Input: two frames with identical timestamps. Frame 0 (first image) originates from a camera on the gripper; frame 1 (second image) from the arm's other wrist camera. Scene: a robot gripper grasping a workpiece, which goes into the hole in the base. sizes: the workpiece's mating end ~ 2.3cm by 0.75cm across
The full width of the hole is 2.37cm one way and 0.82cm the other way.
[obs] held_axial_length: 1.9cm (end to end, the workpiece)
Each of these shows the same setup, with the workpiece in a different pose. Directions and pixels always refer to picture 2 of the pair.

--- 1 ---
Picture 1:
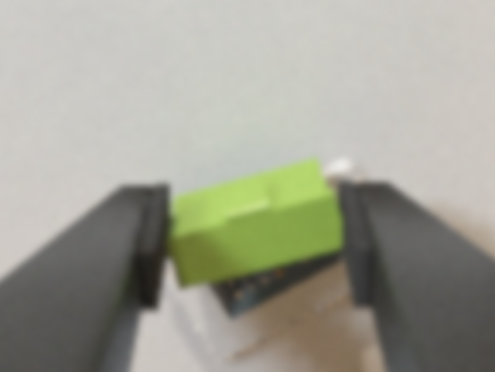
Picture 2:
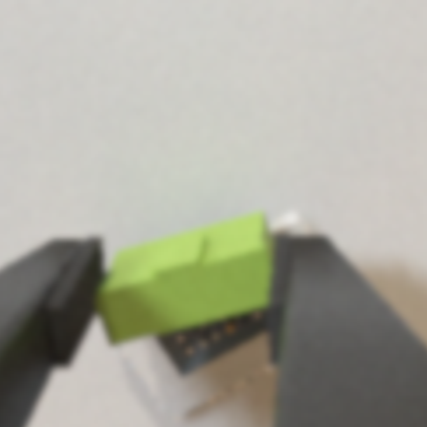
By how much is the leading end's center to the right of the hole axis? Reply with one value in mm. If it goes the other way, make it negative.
-8

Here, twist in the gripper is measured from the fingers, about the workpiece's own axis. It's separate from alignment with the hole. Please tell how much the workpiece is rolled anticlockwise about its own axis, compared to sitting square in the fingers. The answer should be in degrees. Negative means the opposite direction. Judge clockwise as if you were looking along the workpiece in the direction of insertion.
+15
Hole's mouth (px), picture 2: (231, 322)

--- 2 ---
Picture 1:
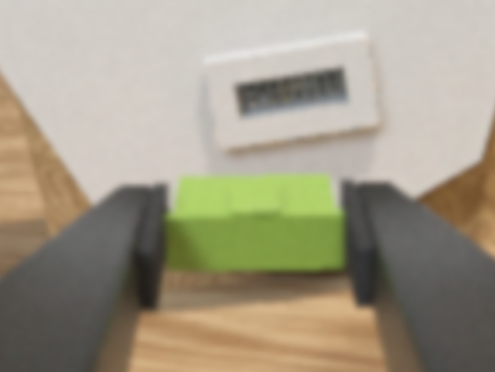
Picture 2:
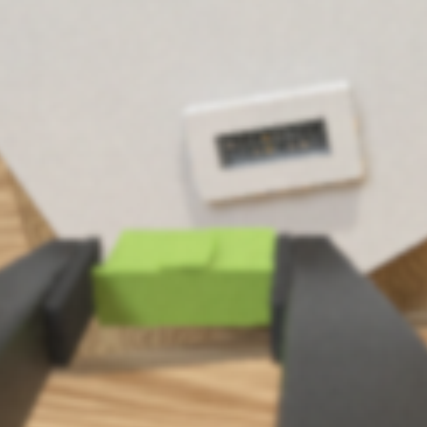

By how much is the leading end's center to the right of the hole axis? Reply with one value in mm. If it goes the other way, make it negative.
-3

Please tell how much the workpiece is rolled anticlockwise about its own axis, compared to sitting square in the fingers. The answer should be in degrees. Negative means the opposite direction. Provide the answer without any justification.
0
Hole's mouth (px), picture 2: (272, 145)

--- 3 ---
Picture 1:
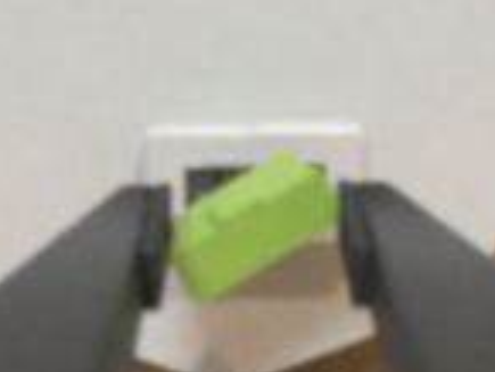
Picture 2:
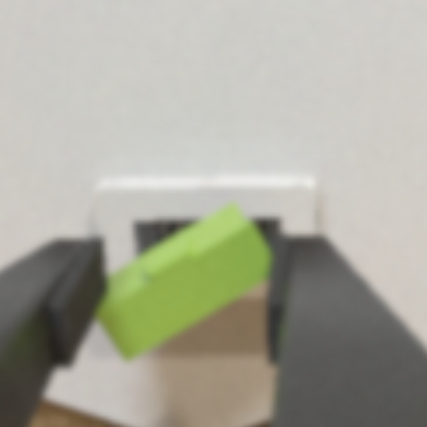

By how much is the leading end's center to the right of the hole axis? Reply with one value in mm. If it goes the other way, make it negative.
-3

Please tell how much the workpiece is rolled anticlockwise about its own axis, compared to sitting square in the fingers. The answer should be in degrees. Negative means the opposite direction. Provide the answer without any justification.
+28
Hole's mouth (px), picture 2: (207, 242)

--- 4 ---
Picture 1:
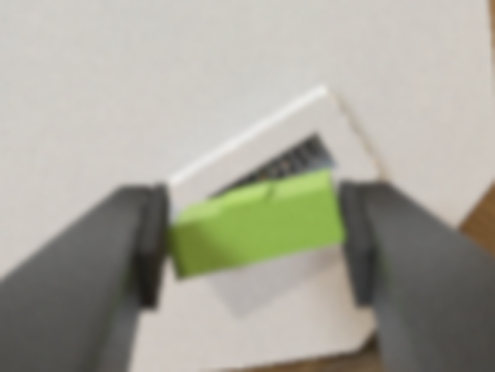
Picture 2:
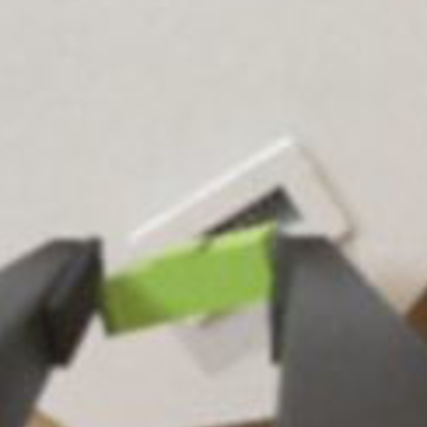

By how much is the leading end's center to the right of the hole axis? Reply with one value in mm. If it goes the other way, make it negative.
-3

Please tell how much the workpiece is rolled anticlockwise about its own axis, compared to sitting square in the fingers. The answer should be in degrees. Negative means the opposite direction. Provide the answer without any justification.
+14
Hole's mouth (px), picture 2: (238, 236)

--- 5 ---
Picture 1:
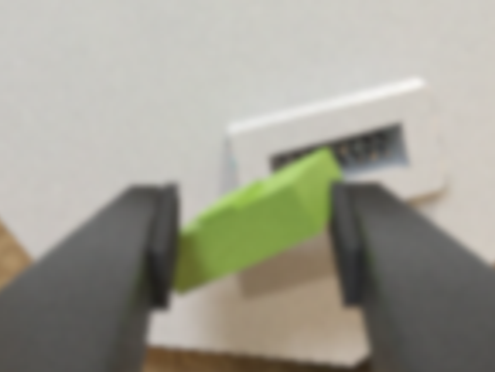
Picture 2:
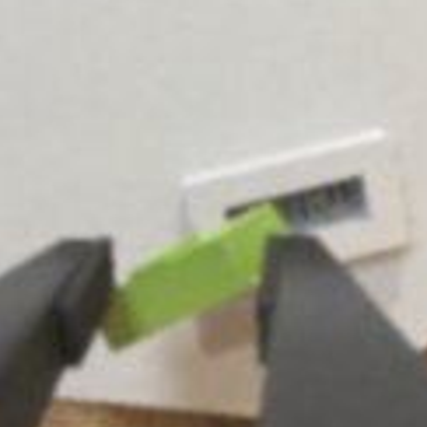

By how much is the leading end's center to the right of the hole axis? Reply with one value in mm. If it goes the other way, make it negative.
-13

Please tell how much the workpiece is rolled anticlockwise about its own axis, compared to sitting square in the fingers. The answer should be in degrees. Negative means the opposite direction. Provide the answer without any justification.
+30
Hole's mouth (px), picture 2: (298, 214)

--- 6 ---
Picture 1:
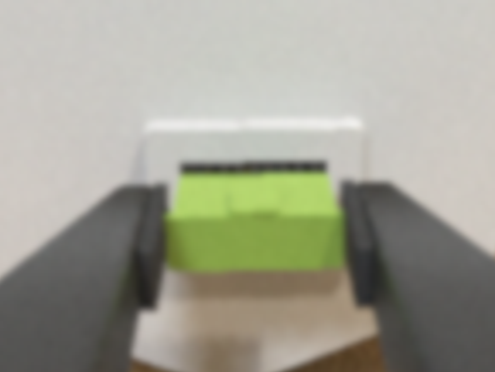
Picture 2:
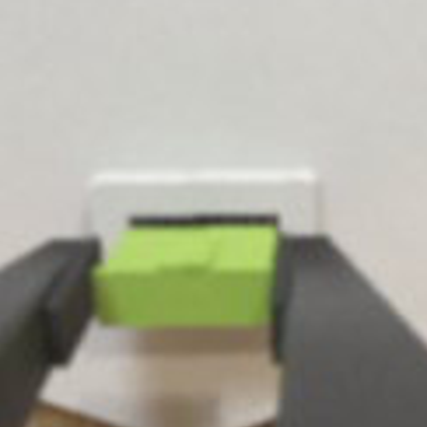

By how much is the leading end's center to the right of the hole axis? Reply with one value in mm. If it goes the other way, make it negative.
0

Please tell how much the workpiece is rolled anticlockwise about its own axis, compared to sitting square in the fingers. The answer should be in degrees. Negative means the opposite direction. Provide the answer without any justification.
0
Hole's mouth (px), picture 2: (204, 239)
